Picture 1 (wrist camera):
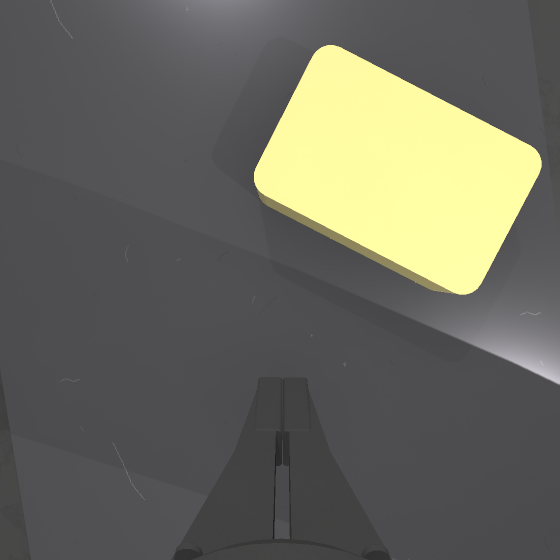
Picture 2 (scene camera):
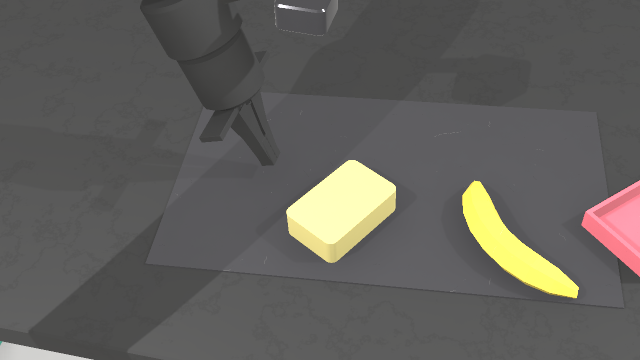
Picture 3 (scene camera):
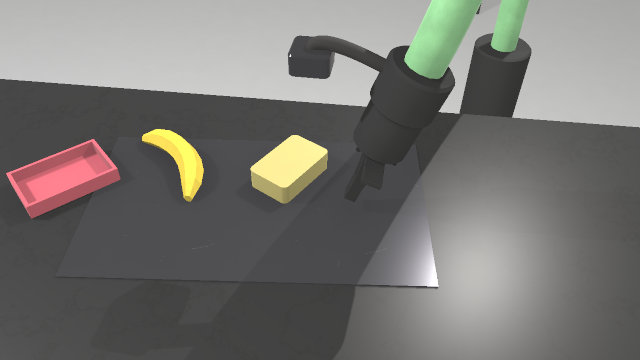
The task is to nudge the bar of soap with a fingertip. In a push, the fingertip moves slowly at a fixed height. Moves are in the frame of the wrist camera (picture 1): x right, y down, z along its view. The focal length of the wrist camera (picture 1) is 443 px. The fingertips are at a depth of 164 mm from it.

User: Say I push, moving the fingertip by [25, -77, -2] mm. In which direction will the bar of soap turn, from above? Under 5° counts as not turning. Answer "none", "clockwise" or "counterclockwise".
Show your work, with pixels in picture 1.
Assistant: The push goes from [282, 393] to [350, 184].
In picture 1, it goes mostly up.
The center of mass is at [388, 178]. Projected to the push's height, it's at [391, 175].
The push's line passes left of the center of mass.
Pushing up, left of the center of mass, turns it clockwise.
Answer: clockwise

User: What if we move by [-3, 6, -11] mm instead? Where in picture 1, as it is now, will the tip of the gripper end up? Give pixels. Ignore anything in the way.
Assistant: [273, 419]

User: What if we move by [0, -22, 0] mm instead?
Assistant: [282, 334]

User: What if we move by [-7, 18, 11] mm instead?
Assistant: [265, 430]
